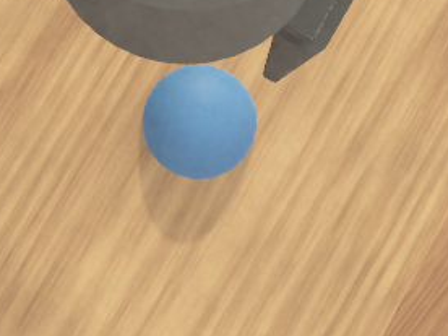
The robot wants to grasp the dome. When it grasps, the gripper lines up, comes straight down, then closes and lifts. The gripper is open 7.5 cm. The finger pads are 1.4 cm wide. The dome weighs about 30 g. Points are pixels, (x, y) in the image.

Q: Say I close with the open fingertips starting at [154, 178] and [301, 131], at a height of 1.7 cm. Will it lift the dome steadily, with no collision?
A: No.
